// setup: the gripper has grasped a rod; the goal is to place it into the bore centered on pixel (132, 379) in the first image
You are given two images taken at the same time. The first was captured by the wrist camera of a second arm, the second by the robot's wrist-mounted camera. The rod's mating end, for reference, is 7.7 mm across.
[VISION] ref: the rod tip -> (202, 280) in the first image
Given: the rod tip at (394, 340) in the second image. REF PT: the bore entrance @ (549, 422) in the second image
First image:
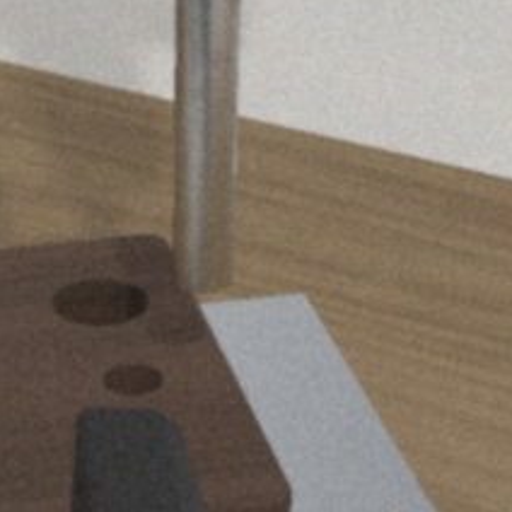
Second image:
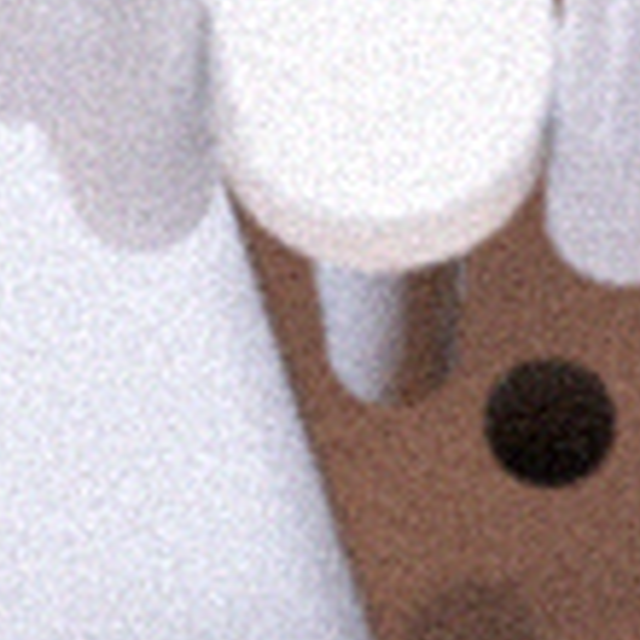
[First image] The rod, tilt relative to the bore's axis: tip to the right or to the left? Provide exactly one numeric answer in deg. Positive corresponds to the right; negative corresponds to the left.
0

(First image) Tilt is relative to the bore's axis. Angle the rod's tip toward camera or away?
away

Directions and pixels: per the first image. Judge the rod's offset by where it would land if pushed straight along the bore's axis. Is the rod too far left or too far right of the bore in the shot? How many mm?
Right, 9.0 mm

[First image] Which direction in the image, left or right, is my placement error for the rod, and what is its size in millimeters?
Right, 9.0 mm

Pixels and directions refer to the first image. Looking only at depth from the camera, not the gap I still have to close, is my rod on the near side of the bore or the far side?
It's on the near side.

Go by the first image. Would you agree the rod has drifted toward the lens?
Yes
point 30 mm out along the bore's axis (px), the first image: (132, 169)
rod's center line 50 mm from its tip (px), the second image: (383, 134)
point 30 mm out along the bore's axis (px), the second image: (561, 309)
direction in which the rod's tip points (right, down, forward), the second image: [0.03, 0.20, 0.98]
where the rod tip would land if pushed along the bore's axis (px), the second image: (399, 398)
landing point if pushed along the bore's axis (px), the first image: (200, 389)
